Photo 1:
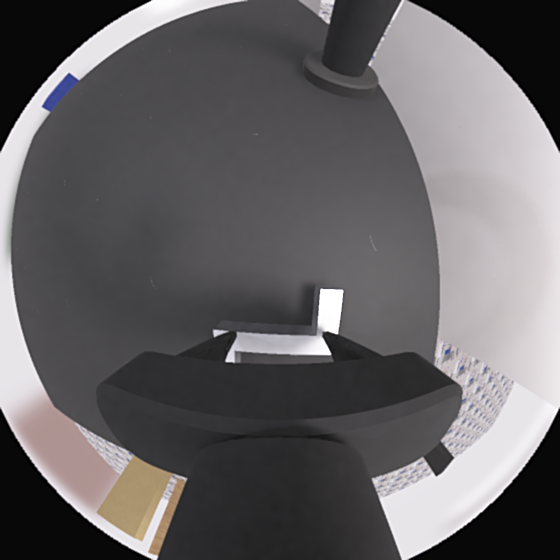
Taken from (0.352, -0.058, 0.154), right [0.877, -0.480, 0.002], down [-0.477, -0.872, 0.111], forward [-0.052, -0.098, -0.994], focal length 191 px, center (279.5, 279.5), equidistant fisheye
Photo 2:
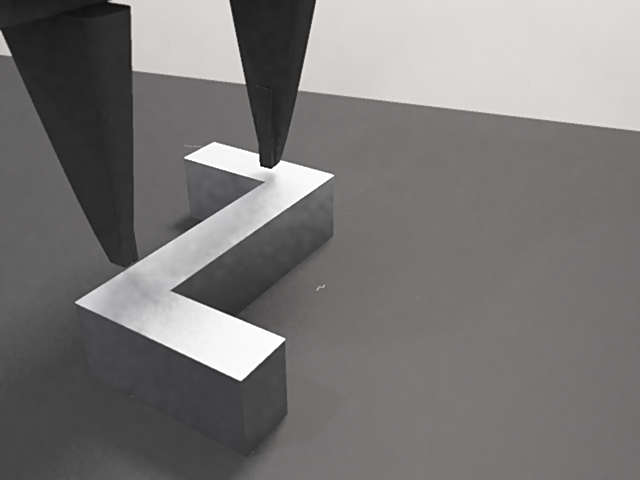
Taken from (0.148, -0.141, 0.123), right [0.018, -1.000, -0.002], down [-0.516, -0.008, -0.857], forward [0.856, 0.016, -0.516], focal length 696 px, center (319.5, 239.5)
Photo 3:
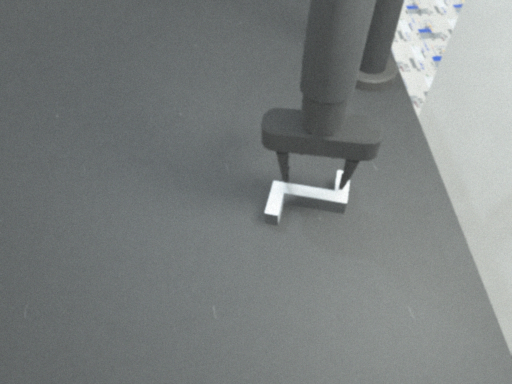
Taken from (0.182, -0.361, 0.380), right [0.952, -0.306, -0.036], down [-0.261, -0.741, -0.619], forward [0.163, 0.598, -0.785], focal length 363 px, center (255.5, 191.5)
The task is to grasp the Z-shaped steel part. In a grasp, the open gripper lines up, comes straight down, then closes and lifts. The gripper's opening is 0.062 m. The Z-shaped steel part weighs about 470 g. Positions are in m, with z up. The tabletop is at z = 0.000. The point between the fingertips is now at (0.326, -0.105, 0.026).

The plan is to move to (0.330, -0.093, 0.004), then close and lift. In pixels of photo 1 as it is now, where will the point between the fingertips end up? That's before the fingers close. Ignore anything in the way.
(276, 310)

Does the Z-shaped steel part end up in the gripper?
No.
